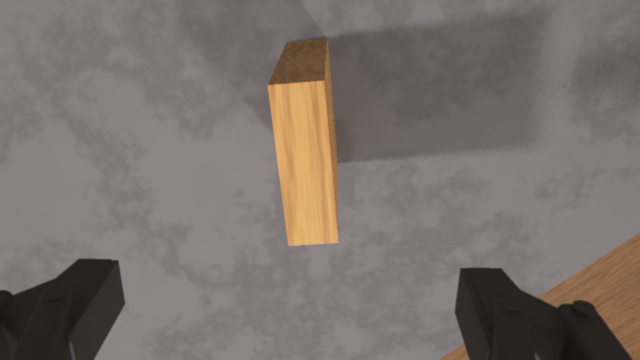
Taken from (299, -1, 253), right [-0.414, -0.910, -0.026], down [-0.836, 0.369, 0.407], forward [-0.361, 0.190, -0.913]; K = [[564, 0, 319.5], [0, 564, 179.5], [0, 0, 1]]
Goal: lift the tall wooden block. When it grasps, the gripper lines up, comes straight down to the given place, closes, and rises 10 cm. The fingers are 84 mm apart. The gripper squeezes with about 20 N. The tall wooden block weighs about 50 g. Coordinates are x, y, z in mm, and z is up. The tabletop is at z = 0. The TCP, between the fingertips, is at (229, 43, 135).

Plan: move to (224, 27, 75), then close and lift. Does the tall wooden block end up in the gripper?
No.

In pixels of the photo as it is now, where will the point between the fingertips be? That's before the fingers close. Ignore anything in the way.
(349, 183)

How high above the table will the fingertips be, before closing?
75 mm

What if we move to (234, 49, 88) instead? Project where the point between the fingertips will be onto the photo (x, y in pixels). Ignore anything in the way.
(274, 196)

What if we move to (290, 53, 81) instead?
(184, 40)

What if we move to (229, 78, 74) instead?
(215, 219)

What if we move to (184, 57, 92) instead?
(317, 327)

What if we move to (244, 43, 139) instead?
(260, 246)

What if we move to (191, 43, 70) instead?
(344, 263)
